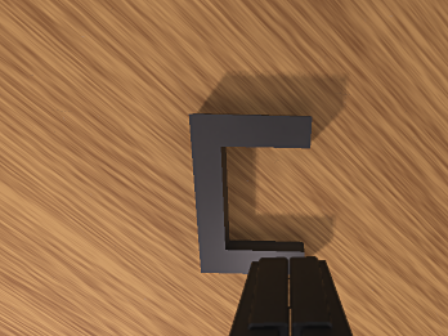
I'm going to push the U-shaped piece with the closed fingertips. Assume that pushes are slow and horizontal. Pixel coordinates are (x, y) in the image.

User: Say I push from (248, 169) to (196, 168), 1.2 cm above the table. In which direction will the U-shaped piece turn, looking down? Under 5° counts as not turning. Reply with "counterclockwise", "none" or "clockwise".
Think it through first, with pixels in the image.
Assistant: In the image, it goes mostly left.
The center of mass is at (239, 198).
The push's line passes above the center of mass.
Pushing left, above the center of mass, turns it counterclockwise.
Answer: counterclockwise
